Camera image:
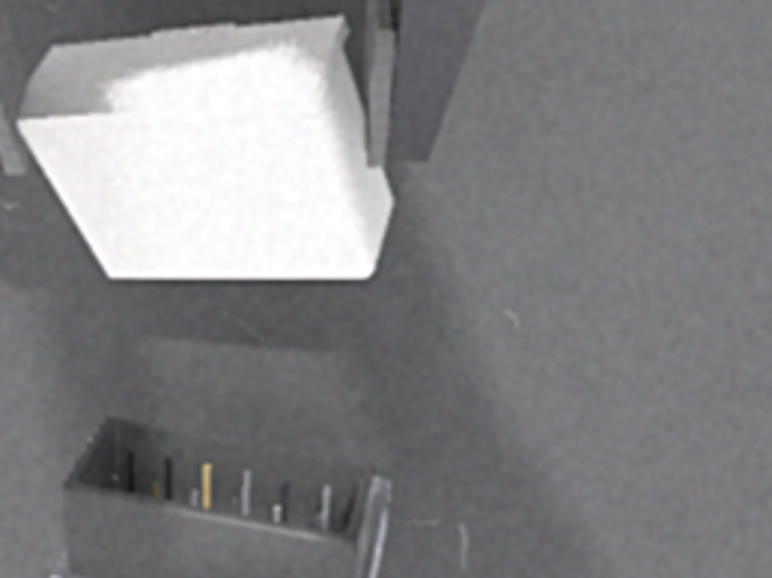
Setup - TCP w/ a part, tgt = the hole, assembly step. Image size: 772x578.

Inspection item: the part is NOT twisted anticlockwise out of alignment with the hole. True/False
True

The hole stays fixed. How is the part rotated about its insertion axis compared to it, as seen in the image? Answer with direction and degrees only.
clockwise 6 degrees

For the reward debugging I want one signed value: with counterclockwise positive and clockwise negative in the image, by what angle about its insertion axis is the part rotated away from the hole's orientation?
-6°

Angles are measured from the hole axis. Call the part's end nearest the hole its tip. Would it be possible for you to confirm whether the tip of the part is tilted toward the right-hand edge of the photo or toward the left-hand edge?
It is tilted toward the right-hand edge.

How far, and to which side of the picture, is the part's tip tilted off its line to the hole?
20° to the right

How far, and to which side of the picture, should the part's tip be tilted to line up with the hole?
20° to the left

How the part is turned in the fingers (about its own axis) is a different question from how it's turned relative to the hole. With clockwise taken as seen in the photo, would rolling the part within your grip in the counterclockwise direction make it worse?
No

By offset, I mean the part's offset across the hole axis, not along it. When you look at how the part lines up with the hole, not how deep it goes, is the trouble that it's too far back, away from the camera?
Yes

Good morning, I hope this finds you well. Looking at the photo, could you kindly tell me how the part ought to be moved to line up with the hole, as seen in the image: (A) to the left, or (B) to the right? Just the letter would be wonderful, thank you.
A

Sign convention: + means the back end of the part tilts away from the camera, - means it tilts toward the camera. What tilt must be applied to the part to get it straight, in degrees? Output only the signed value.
+17
